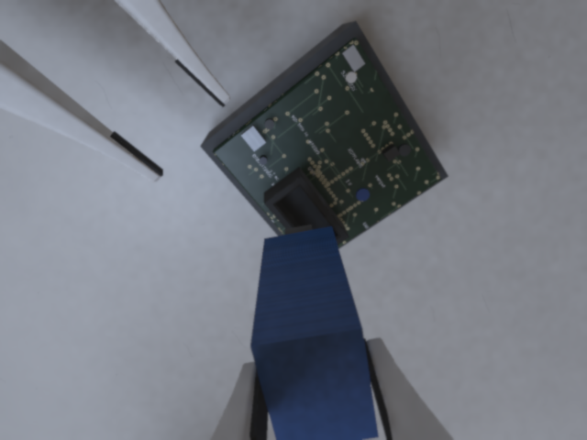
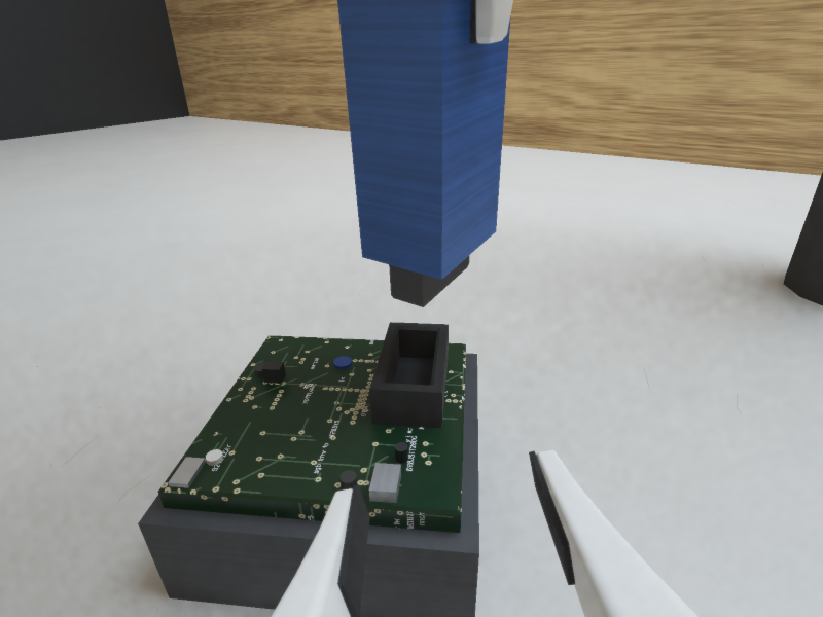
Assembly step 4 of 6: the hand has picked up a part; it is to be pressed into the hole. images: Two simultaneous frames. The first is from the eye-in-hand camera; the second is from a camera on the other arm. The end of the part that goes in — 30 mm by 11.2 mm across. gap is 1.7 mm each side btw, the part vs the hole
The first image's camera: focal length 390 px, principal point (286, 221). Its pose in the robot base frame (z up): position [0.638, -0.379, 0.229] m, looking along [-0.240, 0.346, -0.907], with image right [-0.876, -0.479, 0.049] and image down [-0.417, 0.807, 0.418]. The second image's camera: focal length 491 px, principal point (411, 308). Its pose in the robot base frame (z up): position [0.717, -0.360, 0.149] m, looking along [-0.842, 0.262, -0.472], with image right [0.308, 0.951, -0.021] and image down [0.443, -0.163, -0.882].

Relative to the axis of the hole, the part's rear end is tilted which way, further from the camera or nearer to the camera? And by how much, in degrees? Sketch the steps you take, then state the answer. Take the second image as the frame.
If it were straight, the part would be seen about 65° from end-on
It's seen about 60° from end-on
Its rear end leans 65 - 60 = 5° nearer to the camera, so its tip points further from the camera
Answer: nearer, 5°

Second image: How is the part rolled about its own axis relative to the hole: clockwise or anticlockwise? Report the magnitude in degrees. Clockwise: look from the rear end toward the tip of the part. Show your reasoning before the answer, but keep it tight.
Across its tip, its midline runs from (418, 278) to (446, 286)
Matched to the hole, that would run from (415, 281) to (449, 282)
So it's rolled about 26° clockwise
Answer: clockwise, 26°

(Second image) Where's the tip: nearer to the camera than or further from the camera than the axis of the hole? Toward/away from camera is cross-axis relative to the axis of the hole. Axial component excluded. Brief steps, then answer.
The second image: tip at (432, 282), hole at (412, 352)
The first image: tip at (304, 257), hole at (307, 220)
Let g be the gap along the axis, d the offset away from the second image's camera, and s the offset to the right in the second image
s ≈ 6.6 mm
In the second image it looks 22.2 mm out along the axis: 0.84 g + 0.55 d - 0.01 s = 22.2
In the first image it looks 15.0 mm out along the axis: 0.43 g + 0.79 d + 0.44 s = 15.0
Solving: g = 25.6 mm, d = 1.4 mm
Answer: further

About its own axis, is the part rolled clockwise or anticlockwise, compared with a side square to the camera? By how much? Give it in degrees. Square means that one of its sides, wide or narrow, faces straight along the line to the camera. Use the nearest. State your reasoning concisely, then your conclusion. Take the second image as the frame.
Across its tip, its midline runs from (418, 278) to (446, 286)
Square to the camera, that would run from (415, 282) to (449, 281)
So it's rolled about 31° clockwise
Answer: clockwise, 31°

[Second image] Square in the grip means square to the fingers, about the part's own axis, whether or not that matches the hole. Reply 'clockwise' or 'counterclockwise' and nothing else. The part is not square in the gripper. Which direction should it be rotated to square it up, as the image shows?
counterclockwise
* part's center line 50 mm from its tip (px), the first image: (311, 327)
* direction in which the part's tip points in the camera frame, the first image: [0.00, -0.36, 0.93]
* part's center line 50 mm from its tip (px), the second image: (430, 117)
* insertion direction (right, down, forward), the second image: [0.02, 0.88, 0.47]
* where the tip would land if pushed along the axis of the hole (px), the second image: (432, 350)
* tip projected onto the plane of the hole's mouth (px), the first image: (299, 230)
